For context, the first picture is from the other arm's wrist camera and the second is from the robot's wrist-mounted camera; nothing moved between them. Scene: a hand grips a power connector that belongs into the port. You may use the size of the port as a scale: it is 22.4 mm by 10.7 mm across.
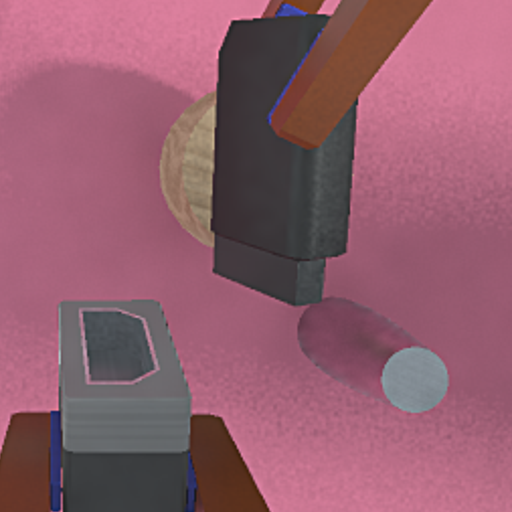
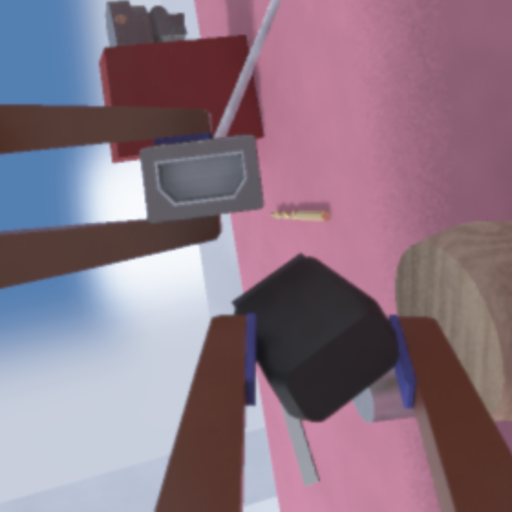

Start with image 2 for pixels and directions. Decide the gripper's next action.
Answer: Tilt the power connector's tail end 9 deg to the left, pivoting on its tip. Twist it 26 deg clockwise, as seen from its tail end. Shift the power connector 0.0194 m to the left and 0.0289 m toward the top of the picture. Then push it straight in.
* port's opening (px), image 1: (117, 343)
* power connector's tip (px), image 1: (271, 286)
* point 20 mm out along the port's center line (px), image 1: (118, 236)
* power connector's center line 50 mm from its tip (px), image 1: (287, 19)
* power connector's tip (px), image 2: (276, 293)
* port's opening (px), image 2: (201, 179)
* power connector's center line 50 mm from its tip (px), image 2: (343, 368)
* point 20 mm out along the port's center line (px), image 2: (198, 186)
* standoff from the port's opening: 0.0025 m
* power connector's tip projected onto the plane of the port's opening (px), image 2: (275, 290)
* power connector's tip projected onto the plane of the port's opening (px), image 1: (270, 297)
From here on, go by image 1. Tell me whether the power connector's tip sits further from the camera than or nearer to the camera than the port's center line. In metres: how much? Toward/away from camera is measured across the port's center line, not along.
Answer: further, 0.0226 m
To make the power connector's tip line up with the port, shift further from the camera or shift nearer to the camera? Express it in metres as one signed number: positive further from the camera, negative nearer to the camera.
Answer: -0.0226
